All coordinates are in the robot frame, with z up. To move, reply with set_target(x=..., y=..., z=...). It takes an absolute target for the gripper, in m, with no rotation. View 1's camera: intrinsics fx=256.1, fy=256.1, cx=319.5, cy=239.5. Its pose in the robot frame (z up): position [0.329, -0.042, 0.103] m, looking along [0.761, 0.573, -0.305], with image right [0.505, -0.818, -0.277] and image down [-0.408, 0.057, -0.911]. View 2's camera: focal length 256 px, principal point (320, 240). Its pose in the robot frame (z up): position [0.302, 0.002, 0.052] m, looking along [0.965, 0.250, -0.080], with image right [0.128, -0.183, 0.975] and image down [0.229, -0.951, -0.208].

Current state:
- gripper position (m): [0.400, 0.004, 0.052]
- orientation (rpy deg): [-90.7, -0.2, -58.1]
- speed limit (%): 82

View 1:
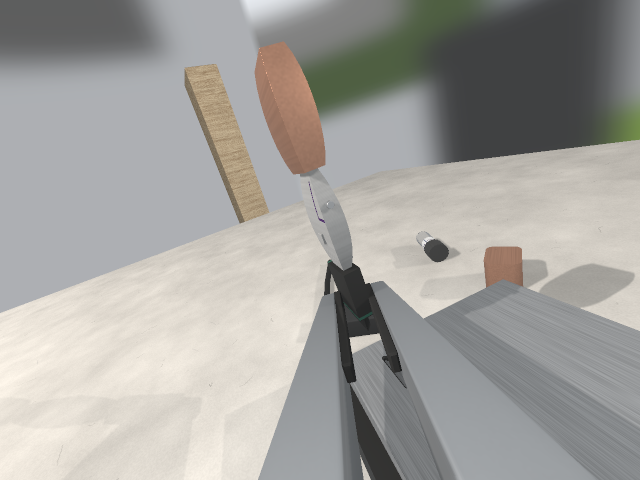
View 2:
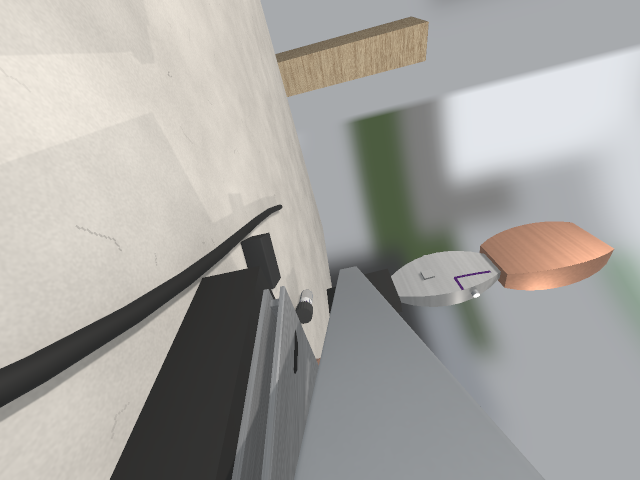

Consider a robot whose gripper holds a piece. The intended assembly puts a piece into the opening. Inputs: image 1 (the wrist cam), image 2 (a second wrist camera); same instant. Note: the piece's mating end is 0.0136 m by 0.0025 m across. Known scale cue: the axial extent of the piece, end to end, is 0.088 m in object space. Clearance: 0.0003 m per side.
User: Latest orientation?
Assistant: [-90.7, -0.2, -58.1]

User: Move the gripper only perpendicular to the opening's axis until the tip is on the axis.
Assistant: set_target(x=0.393, y=-0.009, z=0.052)
